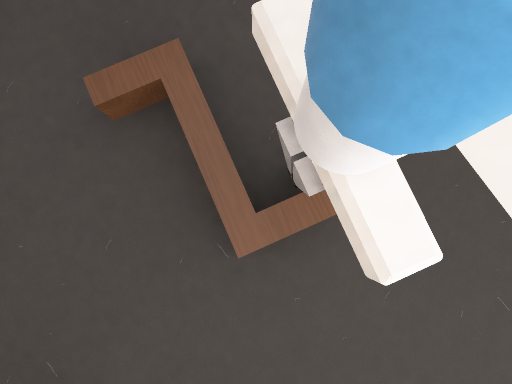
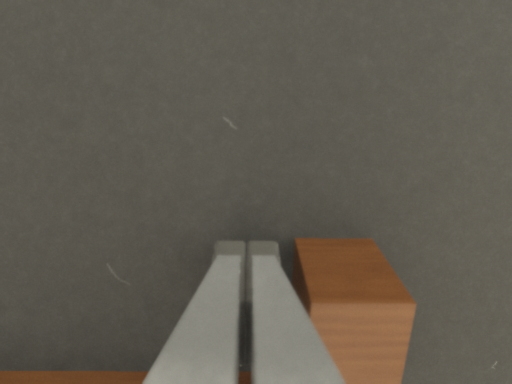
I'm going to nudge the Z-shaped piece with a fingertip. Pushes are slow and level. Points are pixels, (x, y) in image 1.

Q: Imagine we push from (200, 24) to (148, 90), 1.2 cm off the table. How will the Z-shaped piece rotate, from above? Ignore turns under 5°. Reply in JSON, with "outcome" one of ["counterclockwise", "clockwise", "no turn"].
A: {"outcome": "counterclockwise"}
